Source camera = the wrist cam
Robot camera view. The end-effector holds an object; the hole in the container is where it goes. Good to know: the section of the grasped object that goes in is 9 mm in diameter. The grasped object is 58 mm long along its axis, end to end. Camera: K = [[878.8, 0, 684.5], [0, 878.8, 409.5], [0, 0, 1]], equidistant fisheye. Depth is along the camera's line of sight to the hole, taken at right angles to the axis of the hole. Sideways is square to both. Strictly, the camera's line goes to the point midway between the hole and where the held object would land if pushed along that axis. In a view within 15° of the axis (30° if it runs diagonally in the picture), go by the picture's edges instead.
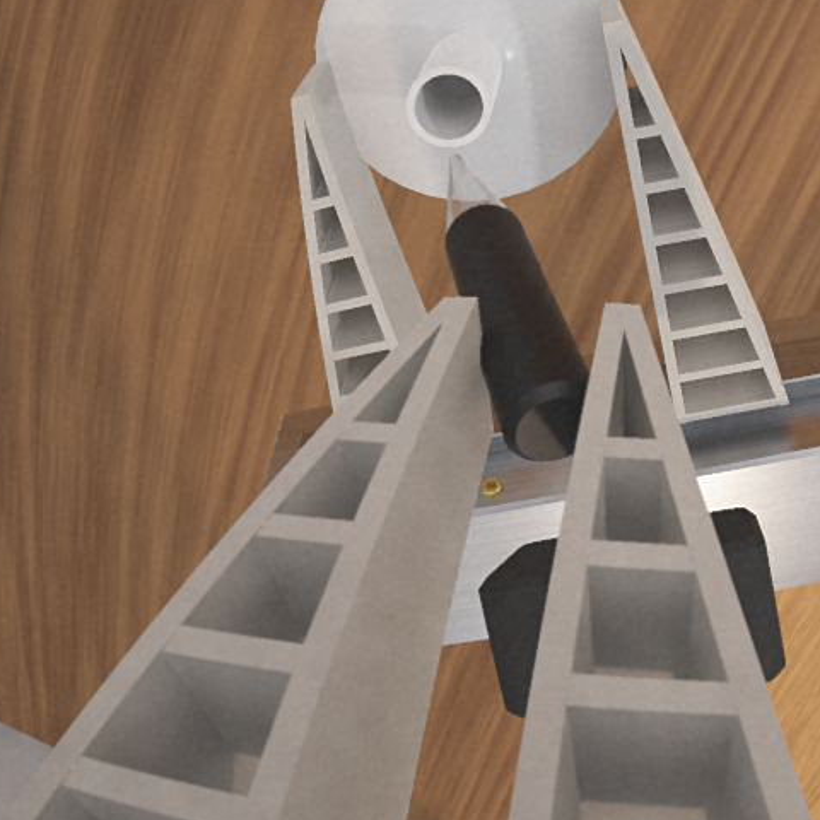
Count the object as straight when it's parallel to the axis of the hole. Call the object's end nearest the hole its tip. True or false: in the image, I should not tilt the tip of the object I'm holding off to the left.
True
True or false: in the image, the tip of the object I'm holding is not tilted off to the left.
False
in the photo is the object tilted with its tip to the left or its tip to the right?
left
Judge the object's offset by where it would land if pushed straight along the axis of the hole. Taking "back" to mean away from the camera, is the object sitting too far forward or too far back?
too far back
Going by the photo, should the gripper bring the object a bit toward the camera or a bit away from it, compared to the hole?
A bit toward the camera, 2 mm.
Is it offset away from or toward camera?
Away
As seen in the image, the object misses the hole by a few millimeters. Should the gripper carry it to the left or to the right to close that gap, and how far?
To the left, 4 mm
